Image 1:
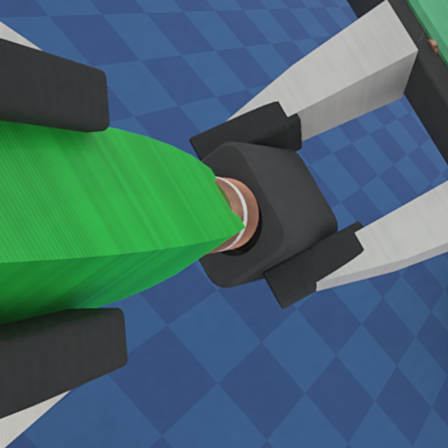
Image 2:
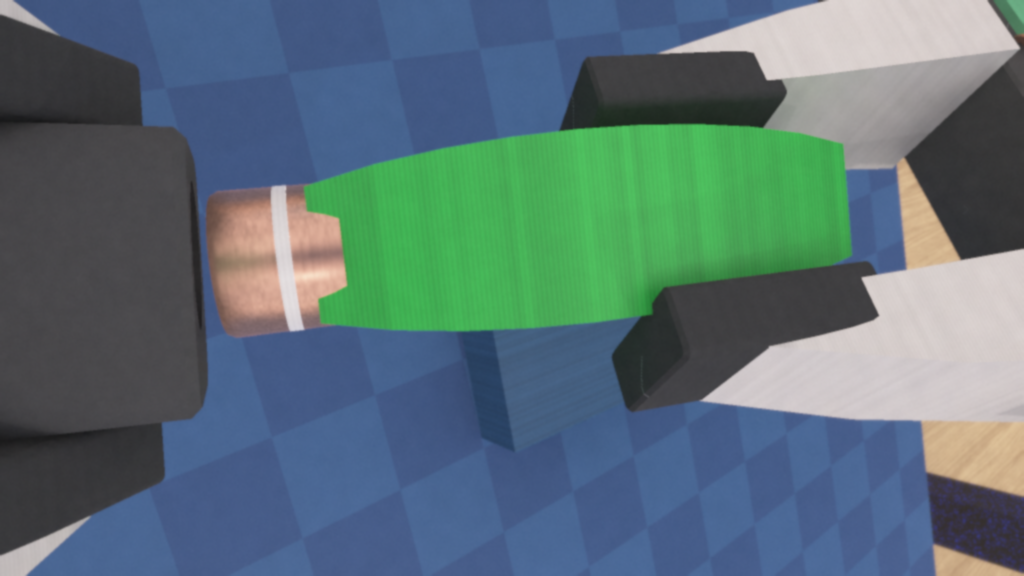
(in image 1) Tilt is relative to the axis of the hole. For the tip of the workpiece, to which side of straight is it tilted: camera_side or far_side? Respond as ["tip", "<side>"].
["tip", "far_side"]
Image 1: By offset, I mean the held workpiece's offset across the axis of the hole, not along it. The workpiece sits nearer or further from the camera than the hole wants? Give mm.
Nearer, 1 mm.
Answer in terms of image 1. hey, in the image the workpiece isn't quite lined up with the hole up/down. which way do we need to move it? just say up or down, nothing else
down
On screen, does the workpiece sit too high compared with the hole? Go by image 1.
Yes
